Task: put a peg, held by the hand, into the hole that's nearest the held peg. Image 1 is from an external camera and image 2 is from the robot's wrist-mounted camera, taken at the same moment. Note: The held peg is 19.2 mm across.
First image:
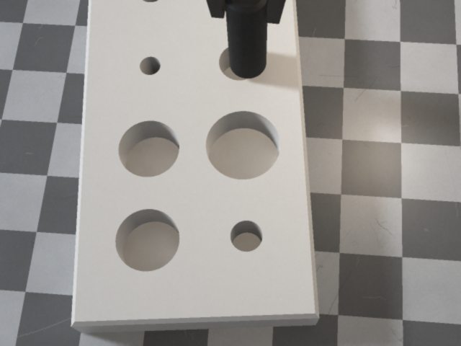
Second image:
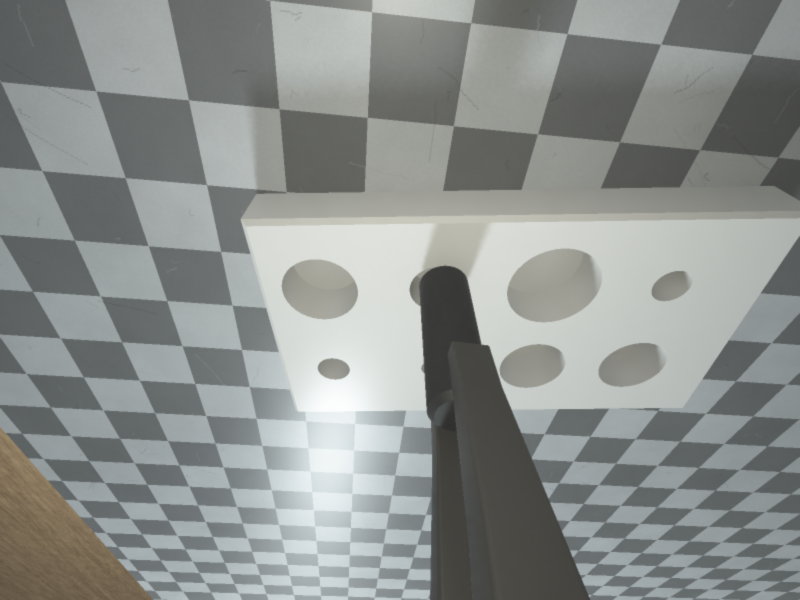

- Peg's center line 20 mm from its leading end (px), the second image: [447, 316]
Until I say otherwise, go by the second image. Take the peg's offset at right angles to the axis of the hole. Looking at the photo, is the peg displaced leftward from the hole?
No
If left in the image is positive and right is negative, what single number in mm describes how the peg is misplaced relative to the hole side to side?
-2.9 mm
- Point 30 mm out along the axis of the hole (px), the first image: [238, 30]
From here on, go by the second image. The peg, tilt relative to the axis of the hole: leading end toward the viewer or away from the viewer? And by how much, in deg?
0.0 deg
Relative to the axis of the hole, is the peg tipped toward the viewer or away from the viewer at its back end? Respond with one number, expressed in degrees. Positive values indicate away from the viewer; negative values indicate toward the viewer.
0.0
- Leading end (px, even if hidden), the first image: [247, 64]
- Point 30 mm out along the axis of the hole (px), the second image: [442, 342]
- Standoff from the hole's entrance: 1.3 mm
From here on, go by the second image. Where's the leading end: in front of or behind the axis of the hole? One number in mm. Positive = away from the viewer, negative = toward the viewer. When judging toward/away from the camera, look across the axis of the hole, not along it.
-3.8
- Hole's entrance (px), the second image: [436, 289]
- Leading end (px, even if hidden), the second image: [443, 282]
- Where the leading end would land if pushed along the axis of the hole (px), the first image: [248, 65]
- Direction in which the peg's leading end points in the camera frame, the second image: [0.00, -0.63, 0.78]
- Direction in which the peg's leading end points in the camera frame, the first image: [0.04, 0.36, 0.93]
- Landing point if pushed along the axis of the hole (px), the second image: [442, 281]
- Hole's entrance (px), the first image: [239, 61]
